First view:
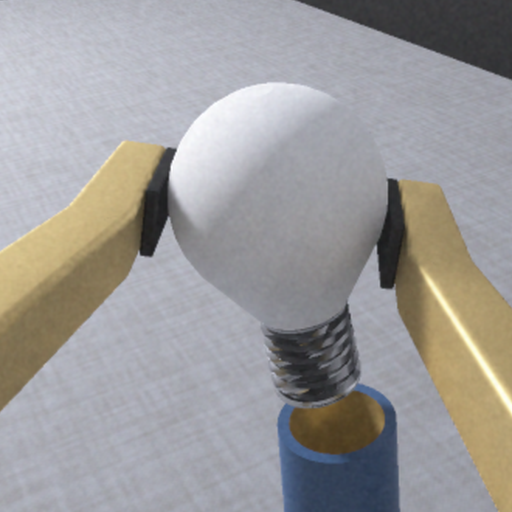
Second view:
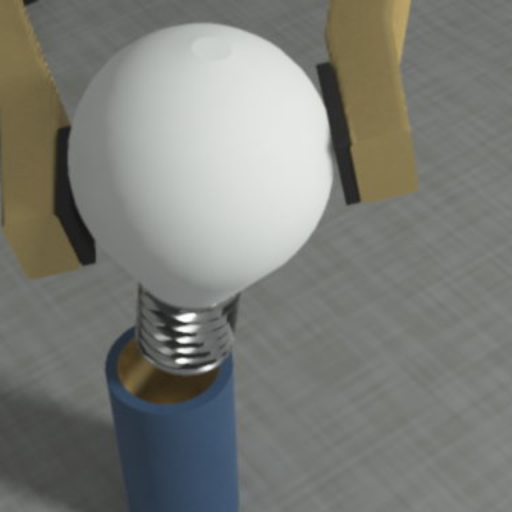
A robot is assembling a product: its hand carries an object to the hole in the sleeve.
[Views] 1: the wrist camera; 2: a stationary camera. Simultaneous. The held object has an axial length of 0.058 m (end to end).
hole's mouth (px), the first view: (336, 419)
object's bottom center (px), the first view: (318, 380)
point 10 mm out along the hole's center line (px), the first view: (334, 374)
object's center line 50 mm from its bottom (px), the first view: (266, 135)
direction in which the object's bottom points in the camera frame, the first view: [0.17, 0.94, 0.28]
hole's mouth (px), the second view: (168, 363)
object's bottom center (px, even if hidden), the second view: (184, 340)
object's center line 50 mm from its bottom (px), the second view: (207, 99)
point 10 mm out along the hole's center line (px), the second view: (164, 325)
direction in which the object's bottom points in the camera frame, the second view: [-0.08, 0.67, 0.74]
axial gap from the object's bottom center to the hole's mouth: 8 mm
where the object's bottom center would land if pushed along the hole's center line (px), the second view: (186, 368)
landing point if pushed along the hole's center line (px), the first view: (320, 414)

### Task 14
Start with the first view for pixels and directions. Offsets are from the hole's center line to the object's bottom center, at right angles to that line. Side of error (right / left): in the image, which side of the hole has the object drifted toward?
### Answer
Left

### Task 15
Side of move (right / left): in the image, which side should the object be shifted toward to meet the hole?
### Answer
Right

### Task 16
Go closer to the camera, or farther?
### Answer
Closer.

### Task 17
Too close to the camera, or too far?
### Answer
Too far.

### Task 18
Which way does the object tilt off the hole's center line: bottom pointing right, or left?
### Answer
right

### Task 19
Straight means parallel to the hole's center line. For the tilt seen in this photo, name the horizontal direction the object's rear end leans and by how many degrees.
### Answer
Left, 7°

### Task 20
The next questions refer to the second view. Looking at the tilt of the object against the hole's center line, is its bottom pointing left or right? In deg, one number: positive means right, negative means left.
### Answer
-7

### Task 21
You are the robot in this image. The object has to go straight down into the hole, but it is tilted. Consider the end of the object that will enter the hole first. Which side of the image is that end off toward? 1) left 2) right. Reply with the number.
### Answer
1
